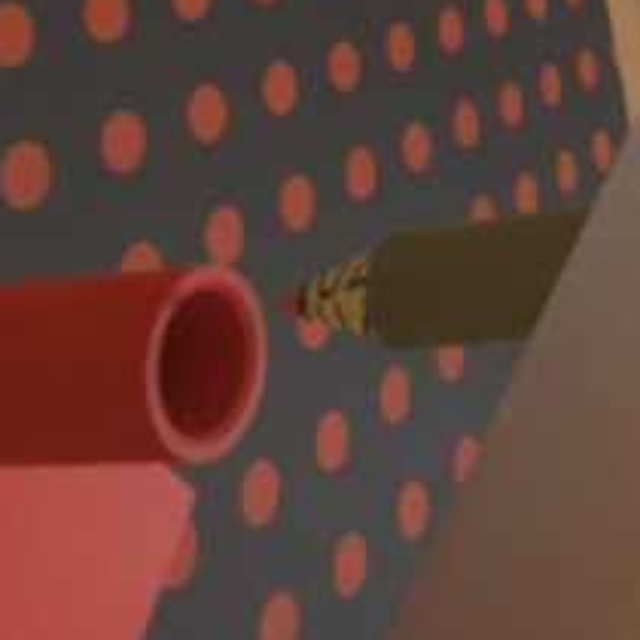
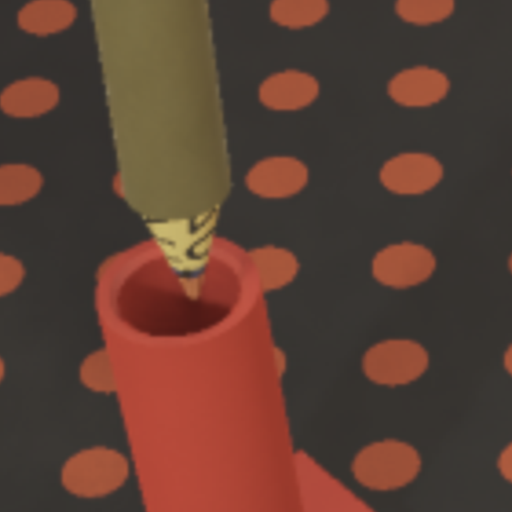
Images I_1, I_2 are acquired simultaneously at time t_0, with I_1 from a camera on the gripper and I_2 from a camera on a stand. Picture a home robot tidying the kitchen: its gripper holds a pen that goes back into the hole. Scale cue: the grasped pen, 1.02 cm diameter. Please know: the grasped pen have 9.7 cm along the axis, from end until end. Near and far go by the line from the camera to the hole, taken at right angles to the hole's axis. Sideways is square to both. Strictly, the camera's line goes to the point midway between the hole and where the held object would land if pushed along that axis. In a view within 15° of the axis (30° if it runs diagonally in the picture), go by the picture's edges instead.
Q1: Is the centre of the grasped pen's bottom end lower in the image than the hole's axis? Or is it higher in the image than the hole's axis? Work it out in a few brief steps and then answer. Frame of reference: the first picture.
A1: Leading end at [278, 305], hole at [209, 361]
Gap along the axis ≈ 4.3 mm
Pushed straight in, it lands at [242, 308]
Its miss has a component of 50.4 px toward the top of the picture
Scale that way ≈ 11.63 px/mm
Offset = 50.4 / 11.63 = 4.3 mm
Answer: Higher
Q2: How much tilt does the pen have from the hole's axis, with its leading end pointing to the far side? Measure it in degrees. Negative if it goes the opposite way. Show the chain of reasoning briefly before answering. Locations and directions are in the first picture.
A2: Leading end at [278, 305]
20 mm back along its center line: [451, 284]
If it were straight, that would be at [454, 292]
The difference has a component of 3.0 px to the near side
At about 5.94 px/mm, that's 3.0 / 5.94 = 0.5 mm
Its back end leans asin(0.5 / 20) = 1° that way, so its leading end points to the far side
Answer: +1
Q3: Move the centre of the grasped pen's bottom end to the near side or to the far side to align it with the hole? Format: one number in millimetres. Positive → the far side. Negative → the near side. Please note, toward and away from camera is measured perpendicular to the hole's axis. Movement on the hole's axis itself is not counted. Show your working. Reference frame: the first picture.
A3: The first picture: leading end at [278, 305], hole at [209, 361]
The second picture: leading end at [194, 295], hole at [178, 289]
Let g be the gap along the axis, d the offset away from the first picture's camera, and s the offset downward in the first picture
s ≈ -4.3 mm
In the first picture it looks 6.2 mm out along the axis: 0.76 g + 0.65 d + 0.01 s = 6.2
In the second picture it looks -0.9 mm out along the axis: 0.74 g - 0.58 d + 0.34 s = -0.9
Solving: g = 4.3 mm, d = 4.5 mm
Answer: -4.5
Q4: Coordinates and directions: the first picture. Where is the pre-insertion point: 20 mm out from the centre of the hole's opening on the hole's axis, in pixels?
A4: [386, 350]
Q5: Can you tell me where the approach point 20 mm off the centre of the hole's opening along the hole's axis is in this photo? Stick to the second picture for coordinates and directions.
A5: [145, 136]
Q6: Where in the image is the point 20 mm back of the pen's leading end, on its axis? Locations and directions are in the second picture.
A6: [170, 137]
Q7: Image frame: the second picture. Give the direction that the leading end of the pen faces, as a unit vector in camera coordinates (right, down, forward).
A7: [-0.01, 0.66, 0.75]
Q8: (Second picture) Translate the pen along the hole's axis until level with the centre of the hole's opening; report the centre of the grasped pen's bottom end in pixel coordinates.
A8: [200, 326]
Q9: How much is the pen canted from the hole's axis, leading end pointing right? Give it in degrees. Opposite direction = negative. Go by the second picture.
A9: -2
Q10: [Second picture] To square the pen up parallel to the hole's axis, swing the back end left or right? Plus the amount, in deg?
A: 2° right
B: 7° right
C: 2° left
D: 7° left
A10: C
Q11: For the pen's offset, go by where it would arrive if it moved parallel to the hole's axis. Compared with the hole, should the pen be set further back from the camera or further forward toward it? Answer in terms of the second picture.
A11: Further back
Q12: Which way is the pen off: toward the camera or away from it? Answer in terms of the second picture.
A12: Toward the camera, 6.1 mm.
